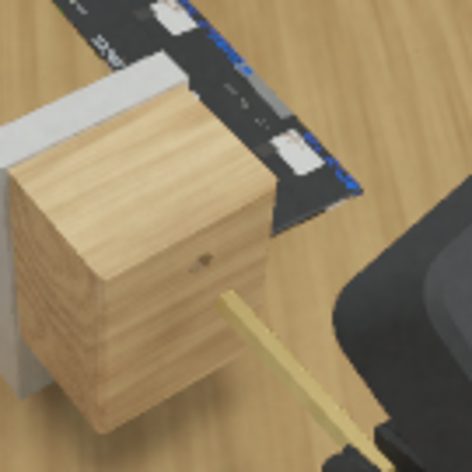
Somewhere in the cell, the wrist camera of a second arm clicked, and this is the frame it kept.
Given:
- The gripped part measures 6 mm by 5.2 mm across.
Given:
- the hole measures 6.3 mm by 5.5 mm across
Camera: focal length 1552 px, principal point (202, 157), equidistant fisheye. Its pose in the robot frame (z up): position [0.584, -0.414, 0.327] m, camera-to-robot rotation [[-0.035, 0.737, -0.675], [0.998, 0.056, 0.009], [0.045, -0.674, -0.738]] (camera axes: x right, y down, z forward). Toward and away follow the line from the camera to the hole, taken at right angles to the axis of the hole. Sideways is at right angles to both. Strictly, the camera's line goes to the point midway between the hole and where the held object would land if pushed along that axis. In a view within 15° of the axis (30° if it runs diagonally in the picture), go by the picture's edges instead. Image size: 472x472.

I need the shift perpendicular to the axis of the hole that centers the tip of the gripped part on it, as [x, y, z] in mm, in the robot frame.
[0.0, -0.1, 3.1]
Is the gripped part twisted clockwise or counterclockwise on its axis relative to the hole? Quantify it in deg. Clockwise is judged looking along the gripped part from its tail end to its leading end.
Hard to tell from this view: probably between 43 degrees clockwise and 14 degrees counterclockwise. I'd look again from closer, or from another side.
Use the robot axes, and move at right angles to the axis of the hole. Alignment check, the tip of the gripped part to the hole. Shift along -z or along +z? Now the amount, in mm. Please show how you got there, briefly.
Move right ≈ 1.3 mm, along [-0.55, 0.70, 0.45]
Move farther from the camera ≈ -2.8 mm, along [-0.28, 0.35, -0.89]
z: 1.3 × 0.45 + -2.8 × -0.89 = 3.1 mm
Answer: +z, 3.1 mm
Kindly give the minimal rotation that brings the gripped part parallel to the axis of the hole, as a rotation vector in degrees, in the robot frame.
[0, -1, 0]
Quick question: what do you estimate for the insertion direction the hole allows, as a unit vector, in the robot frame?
[-0.78, -0.62, 0.00]
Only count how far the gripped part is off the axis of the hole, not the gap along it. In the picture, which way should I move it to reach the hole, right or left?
right
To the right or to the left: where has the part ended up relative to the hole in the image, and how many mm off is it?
To the left, 1.3 mm
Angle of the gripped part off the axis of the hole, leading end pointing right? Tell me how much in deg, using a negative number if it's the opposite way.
0
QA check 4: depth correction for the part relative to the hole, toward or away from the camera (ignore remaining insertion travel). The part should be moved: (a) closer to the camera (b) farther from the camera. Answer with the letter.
a
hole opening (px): (200, 264)
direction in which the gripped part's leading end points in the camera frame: [-0.59, -0.62, 0.51]
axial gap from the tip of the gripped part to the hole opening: 8.2 mm
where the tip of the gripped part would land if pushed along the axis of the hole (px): (200, 273)
